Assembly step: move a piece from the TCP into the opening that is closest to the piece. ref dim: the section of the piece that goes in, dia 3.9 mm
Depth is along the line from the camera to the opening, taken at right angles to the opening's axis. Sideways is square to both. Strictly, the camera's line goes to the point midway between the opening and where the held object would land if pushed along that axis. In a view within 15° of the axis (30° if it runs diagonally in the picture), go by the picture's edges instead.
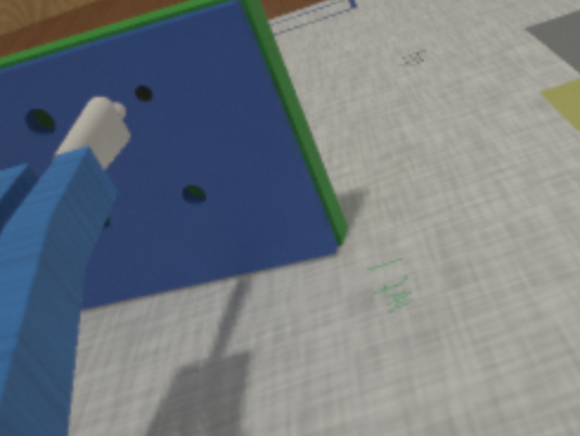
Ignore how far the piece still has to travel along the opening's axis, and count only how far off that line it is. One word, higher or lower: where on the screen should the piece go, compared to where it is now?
lower
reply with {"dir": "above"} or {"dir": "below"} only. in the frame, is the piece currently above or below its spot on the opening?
{"dir": "above"}
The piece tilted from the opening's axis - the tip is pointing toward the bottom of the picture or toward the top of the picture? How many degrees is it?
up, 5 deg
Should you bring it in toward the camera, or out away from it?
Out away from it
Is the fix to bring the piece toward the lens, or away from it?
Away from the lens, 1.9 mm.
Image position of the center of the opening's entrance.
(143, 93)
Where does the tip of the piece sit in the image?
(117, 110)
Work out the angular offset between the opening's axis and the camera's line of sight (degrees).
31 deg
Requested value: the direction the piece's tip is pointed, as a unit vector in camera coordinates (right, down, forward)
[-0.01, -0.54, 0.84]
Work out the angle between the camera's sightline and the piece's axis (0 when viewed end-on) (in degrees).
32 deg
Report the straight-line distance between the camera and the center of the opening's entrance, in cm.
19.0 cm
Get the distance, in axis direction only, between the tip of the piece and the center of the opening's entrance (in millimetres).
16.2 mm
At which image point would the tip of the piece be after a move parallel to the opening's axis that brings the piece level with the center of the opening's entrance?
(143, 84)
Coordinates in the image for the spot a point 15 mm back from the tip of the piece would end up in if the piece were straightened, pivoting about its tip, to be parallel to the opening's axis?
(88, 139)
